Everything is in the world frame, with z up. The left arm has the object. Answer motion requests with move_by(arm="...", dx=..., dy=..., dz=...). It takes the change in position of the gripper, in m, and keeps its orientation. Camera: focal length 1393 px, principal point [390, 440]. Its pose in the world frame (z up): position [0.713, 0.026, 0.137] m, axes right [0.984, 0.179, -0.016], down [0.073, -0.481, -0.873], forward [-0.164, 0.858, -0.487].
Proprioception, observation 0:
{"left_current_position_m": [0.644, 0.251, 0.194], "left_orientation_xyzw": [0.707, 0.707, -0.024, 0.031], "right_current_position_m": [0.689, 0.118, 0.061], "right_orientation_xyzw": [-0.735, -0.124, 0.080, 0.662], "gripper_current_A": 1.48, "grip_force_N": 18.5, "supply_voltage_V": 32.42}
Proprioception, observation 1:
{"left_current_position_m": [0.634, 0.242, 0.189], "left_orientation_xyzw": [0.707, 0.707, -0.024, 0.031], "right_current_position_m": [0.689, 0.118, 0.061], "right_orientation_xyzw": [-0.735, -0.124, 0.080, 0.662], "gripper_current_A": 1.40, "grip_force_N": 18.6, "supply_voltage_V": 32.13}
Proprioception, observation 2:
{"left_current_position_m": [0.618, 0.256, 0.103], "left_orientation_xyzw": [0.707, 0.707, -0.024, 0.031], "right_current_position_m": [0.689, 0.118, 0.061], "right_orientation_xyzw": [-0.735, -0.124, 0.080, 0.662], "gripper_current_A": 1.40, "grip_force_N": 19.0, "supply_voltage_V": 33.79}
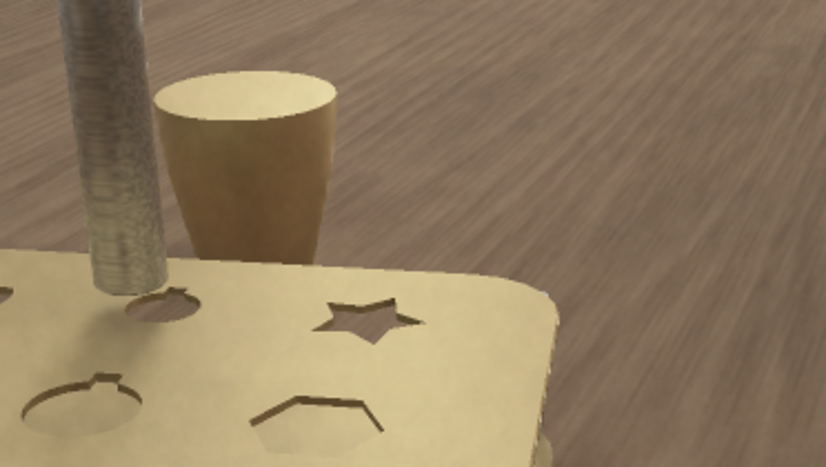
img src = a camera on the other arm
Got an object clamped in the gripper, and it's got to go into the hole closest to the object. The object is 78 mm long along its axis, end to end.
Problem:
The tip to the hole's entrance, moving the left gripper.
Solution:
move_by(arm="left", dx=0.006, dy=0.000, dz=-0.005)
